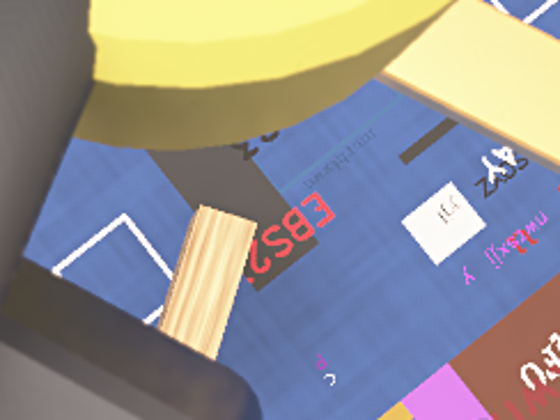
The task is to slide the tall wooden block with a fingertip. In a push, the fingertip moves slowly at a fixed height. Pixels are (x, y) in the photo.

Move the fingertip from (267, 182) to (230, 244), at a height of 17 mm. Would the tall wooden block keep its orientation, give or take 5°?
Yes.
